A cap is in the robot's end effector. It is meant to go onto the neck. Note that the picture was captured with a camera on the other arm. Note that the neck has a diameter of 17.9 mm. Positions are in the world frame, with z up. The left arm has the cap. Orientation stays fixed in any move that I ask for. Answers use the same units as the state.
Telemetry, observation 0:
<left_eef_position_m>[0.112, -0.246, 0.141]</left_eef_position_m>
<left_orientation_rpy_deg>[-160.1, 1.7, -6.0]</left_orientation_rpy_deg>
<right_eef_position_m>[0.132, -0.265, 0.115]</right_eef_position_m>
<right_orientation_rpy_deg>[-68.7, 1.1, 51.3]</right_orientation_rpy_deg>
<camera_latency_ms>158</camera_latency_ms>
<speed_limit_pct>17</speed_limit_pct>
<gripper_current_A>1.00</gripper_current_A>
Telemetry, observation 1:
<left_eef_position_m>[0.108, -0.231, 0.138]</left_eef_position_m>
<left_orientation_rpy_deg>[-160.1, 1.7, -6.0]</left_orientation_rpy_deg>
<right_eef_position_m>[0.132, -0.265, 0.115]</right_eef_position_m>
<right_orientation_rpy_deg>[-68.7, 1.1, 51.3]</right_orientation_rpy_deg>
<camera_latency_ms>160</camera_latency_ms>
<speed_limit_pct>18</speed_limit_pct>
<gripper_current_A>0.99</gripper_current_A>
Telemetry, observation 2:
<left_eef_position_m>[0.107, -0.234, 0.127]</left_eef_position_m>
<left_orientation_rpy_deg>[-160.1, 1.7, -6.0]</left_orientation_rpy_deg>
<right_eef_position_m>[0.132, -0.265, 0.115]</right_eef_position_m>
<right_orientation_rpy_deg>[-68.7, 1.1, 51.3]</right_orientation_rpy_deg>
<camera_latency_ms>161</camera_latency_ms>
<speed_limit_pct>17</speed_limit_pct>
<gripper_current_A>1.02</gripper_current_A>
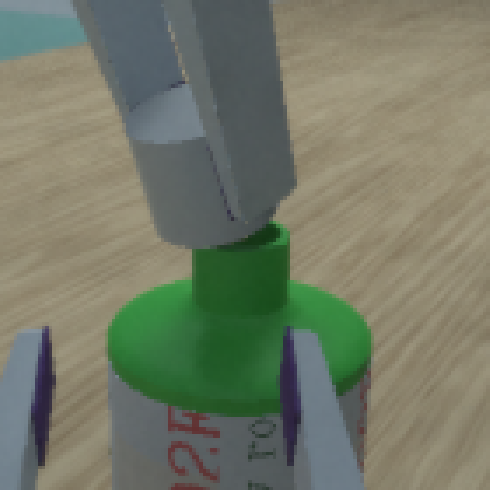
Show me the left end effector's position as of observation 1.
[0.108, -0.231, 0.138]
